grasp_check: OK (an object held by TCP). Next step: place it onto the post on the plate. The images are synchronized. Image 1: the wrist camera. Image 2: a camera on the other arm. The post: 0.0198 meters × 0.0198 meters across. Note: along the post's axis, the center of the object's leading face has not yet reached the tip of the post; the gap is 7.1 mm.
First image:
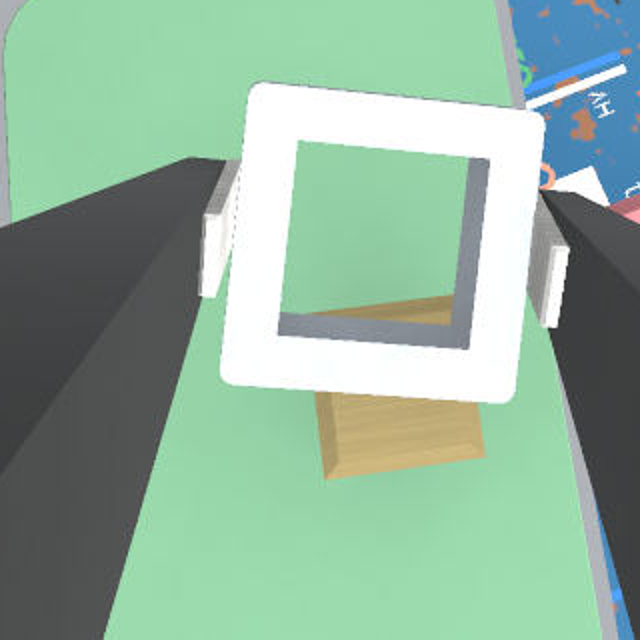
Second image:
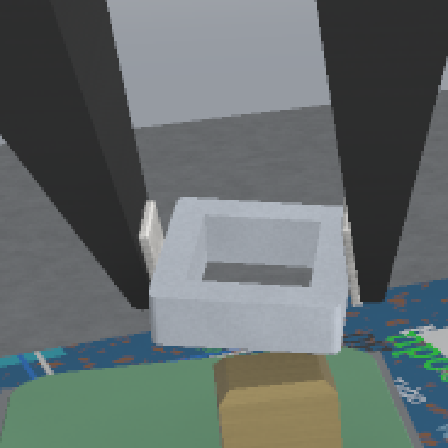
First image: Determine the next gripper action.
Swing the object's tail end 4° left and 17° up in the image, pivoting on its leading end. Twist it 12° counterclockwise, as seen from its tail end. Move the object 3.1 mm right and 17.9 mm down in the image. Then slide it straight on.
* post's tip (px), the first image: (395, 385)
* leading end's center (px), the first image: (372, 230)
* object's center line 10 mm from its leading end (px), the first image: (384, 246)
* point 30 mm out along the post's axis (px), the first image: (422, 394)
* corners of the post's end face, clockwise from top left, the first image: (323, 327), (450, 310), (469, 443), (339, 462)
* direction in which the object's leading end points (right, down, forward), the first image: [-0.11, -0.04, 0.99]
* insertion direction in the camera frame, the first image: [-0.05, 0.24, 0.97]
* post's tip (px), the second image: (273, 368)
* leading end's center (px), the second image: (256, 297)
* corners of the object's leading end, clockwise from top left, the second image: (181, 243), (353, 253), (340, 356), (150, 345)
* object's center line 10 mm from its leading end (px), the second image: (255, 250)
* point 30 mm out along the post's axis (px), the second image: (259, 197)
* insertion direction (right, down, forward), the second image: [0.03, 0.93, 0.36]
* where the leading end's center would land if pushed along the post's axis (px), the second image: (260, 333)
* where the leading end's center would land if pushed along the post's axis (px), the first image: (369, 236)
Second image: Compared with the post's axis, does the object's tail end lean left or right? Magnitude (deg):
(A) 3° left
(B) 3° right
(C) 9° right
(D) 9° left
B
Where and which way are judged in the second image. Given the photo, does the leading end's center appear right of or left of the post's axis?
left
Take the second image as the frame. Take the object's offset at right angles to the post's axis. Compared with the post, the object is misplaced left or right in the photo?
Left
